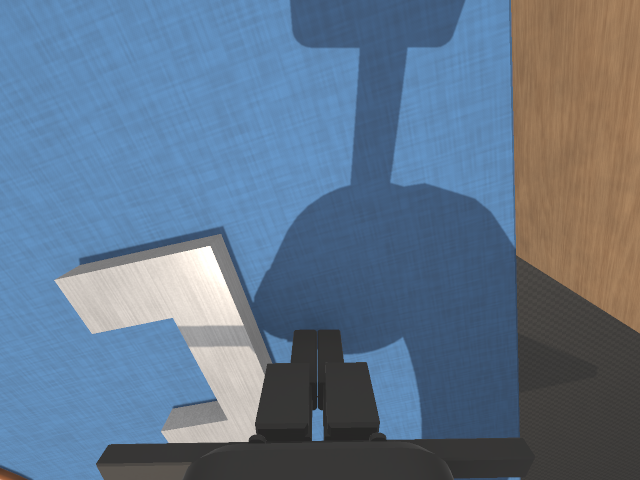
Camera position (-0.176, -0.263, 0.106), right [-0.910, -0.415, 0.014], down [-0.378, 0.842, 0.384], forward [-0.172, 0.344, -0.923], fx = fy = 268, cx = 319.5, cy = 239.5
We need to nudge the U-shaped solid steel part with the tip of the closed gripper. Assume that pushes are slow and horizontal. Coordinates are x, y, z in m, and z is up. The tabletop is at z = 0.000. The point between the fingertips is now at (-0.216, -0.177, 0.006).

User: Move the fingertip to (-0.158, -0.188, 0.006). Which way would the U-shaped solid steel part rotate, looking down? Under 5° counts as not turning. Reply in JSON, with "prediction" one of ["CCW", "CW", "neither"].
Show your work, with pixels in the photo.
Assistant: The push goes from (317, 342) to (204, 282).
In the photo, it goes mostly left.
The center of mass is at (211, 362).
The push's line passes above the center of mass.
Pushing left, above the center of mass, turns it counterclockwise.
Answer: {"prediction": "CCW"}

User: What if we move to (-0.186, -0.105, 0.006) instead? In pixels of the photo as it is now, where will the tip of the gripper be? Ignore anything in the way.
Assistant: (214, 418)

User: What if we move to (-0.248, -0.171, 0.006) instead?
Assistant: (371, 371)
